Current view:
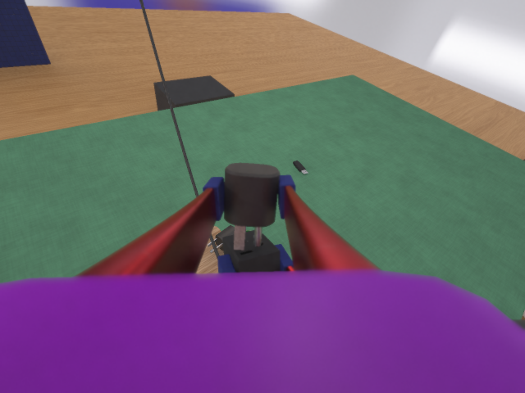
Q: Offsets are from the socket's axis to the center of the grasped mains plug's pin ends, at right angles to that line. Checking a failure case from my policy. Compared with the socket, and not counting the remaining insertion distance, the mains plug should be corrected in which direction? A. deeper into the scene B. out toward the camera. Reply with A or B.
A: A

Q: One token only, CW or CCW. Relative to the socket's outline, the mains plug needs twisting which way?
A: CCW

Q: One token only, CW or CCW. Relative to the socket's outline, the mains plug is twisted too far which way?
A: CW

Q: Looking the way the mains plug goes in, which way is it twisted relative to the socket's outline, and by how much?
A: Clockwise, 25°

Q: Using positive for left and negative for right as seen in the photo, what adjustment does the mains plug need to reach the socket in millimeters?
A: -1 mm

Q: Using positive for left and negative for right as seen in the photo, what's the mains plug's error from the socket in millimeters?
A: +1 mm

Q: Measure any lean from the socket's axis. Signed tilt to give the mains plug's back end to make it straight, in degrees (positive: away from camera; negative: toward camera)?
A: +3°

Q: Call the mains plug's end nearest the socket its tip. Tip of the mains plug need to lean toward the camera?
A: Yes

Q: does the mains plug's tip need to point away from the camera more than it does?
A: no

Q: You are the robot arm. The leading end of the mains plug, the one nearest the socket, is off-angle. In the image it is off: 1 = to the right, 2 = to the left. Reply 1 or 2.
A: 2

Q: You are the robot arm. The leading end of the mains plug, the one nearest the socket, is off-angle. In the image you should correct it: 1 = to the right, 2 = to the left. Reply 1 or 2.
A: 1

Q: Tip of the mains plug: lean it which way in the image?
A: Right
